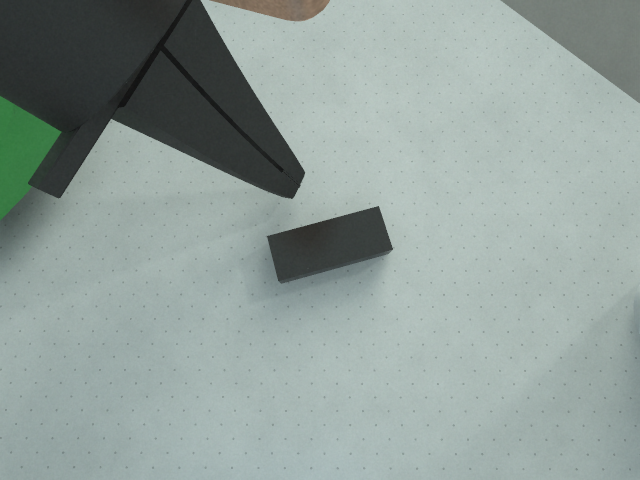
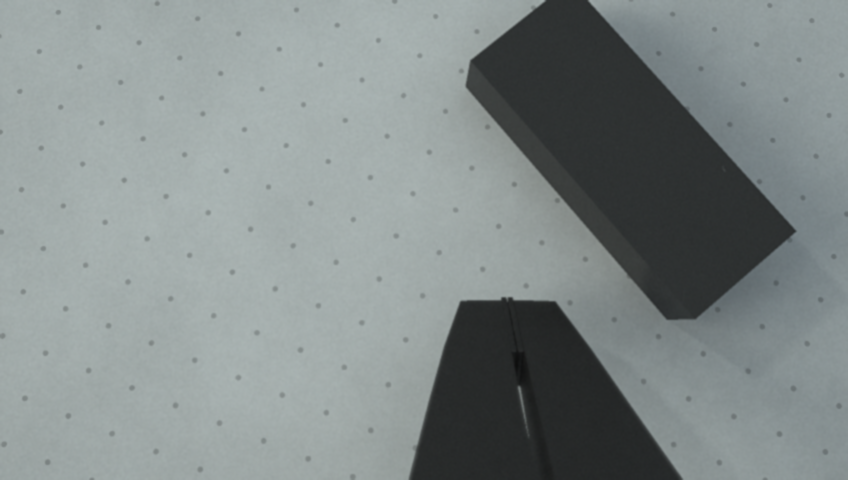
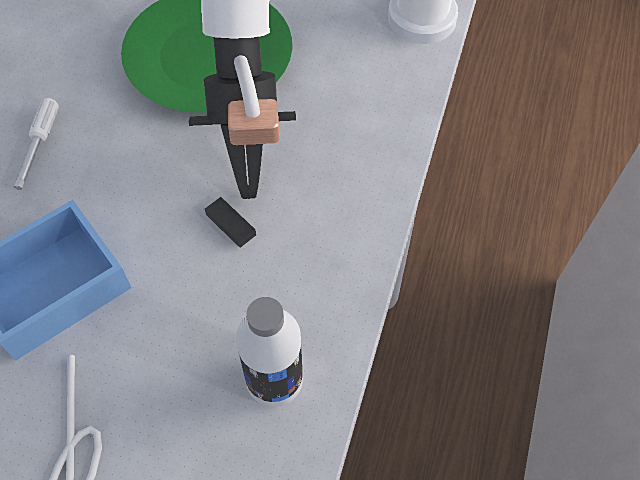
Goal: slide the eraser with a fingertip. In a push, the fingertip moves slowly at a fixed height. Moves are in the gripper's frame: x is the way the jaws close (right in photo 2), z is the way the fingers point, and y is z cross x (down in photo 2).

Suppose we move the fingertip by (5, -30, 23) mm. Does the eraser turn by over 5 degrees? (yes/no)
yes

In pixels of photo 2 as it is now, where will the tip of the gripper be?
(531, 104)

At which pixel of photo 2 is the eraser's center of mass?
(619, 153)

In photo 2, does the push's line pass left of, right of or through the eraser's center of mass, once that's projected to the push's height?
Left of it
